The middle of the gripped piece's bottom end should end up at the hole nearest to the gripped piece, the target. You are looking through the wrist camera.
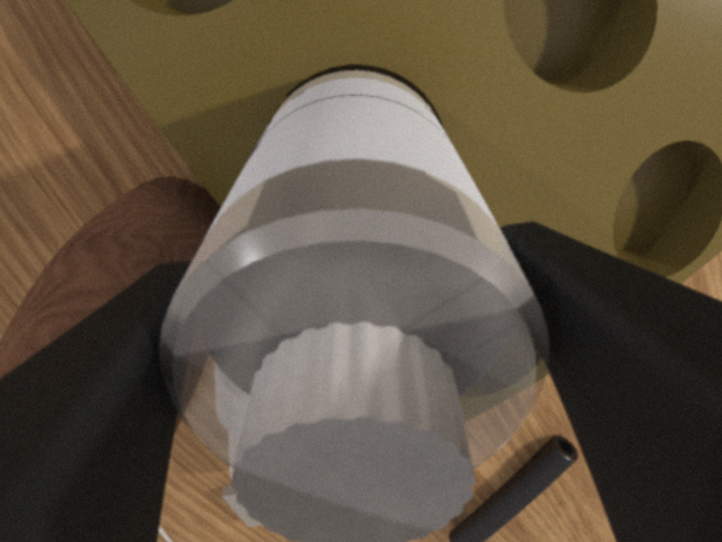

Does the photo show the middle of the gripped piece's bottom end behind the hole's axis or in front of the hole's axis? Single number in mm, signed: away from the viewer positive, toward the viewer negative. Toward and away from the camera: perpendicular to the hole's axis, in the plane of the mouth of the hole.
-0.8

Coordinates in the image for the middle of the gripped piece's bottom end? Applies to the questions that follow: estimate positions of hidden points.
(354, 158)

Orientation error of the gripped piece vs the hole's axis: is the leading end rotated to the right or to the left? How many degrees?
4 degrees right

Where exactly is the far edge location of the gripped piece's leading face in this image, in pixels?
(370, 230)

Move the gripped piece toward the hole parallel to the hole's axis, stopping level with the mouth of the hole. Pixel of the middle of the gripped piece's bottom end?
(353, 154)

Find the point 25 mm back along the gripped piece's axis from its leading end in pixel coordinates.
(354, 202)

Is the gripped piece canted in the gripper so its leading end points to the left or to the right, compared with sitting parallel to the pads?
Right

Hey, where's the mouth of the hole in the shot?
(355, 157)

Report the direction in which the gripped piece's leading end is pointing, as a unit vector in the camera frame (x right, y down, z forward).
[0.03, -0.34, 0.94]

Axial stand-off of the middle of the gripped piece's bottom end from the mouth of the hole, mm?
3.4 mm

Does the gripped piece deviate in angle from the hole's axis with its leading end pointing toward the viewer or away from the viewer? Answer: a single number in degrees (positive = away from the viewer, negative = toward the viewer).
-1
